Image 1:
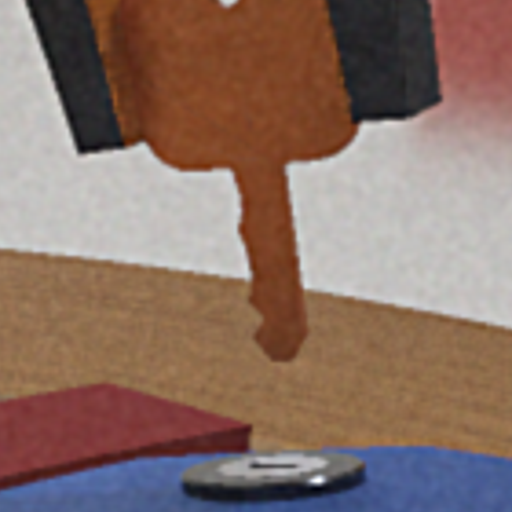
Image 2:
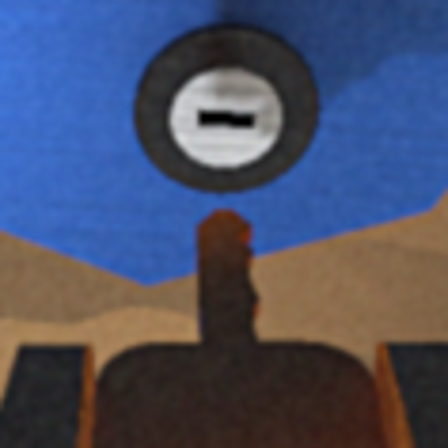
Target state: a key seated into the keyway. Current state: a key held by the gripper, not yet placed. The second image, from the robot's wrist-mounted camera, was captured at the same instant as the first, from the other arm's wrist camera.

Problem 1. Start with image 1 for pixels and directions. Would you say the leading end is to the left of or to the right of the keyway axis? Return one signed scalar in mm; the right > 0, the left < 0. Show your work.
Leading end at (283, 360), keyway at (272, 466)
Gap along the axis ≈ 11.4 mm
Pushed straight in, it lands at (292, 458)
Its miss has a component of 21.1 px to the right
Scale that way ≈ 8.88 px/mm
Offset = 21.1 / 8.88 = 2.4 mm
=> 2.4
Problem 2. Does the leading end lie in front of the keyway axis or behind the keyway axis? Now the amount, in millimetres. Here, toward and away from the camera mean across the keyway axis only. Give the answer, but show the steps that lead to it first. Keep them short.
Image 1: leading end at (283, 360), keyway at (272, 466)
Image 2: leading end at (223, 216), keyway at (226, 119)
Let g be the gap along the axis, d the offset away from image 1's camera, and s the offset to the right in image 1
s ≈ 2.4 mm
In image 1 it looks 11.9 mm out along the axis: 0.98 g + 0.18 d = 11.9
In image 2 it looks 10.1 mm out along the axis: 0.53 g + 0.8 d + 0.29 s = 10.1
Solving: g = 11.4 mm, d = 4.2 mm
=> behind, 4.2 mm
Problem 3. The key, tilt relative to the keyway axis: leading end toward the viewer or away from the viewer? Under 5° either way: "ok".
ok
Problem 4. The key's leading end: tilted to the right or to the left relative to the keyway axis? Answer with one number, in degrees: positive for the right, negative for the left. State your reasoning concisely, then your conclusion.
Leading end at (283, 360)
30 mm back along its center line: (246, 99)
If it were straight, that would be at (252, 99)
The difference has a component of 5.9 px to the left
At about 9.27 px/mm, that's 5.9 / 9.27 = 0.6 mm
Its back end leans asin(0.6 / 30) = 1° that way, so its leading end points to the right
=> 1
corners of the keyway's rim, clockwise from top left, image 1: (242, 467), (251, 463), (302, 465), (293, 468)
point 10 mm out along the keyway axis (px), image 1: (263, 378)
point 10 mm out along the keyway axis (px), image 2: (228, 171)
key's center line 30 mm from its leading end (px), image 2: (235, 407)
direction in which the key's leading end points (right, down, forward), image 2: [0.01, -0.71, 0.70]
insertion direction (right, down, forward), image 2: [0.02, -0.73, 0.68]
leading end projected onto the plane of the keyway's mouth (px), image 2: (221, 156)
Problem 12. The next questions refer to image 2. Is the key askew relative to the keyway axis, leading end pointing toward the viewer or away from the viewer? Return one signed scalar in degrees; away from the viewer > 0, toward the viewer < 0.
2
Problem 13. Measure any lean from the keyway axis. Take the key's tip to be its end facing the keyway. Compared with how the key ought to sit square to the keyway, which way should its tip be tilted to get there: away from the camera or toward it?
Toward it
